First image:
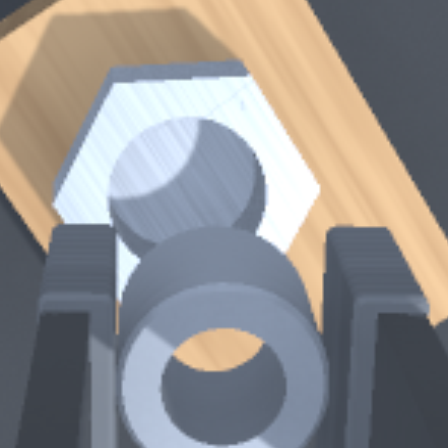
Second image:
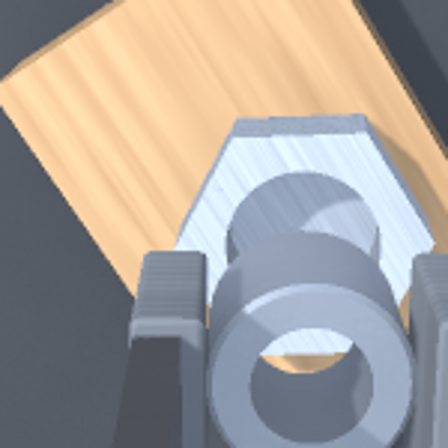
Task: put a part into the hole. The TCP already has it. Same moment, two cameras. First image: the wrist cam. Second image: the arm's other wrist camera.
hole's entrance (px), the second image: (303, 247)
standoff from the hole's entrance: 42.0 mm
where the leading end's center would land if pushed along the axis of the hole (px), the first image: (186, 222)

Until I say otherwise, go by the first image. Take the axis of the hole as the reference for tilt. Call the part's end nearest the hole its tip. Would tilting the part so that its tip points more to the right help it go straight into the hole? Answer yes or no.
no

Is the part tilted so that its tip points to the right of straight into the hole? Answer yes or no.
yes
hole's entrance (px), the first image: (187, 196)
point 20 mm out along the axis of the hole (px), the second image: (302, 291)
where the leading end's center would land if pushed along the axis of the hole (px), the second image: (304, 223)
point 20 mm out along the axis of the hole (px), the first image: (199, 235)
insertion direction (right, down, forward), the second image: [0.03, -0.37, 0.93]
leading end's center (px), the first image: (214, 319)

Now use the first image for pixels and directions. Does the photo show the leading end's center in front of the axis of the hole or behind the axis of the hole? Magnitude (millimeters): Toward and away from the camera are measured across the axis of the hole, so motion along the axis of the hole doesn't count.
3.4 mm behind

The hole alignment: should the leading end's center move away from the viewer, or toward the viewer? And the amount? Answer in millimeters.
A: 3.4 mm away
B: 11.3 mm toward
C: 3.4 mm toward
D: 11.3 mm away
C
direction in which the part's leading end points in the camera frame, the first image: [-0.02, -0.36, 0.93]

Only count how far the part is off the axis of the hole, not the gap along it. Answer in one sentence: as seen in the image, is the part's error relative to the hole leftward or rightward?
Its error is leftward.

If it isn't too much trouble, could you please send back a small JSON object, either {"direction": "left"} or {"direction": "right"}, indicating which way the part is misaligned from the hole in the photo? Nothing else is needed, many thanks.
{"direction": "left"}
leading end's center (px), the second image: (302, 322)

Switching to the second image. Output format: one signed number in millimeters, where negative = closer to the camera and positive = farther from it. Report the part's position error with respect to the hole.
-3.6

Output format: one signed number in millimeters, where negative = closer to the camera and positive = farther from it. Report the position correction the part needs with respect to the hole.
3.6

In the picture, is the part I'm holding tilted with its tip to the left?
Yes
